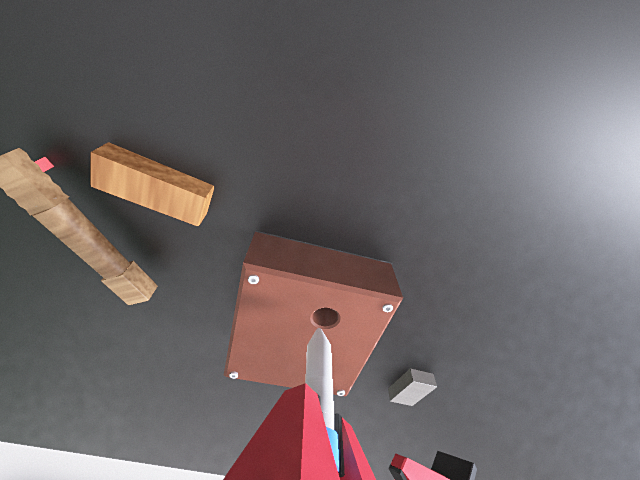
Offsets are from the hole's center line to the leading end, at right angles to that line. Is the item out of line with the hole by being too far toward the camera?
Yes
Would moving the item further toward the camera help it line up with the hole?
No
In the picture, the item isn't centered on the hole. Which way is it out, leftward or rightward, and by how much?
Leftward, 3 mm
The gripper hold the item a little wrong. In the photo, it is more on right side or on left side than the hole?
Left side
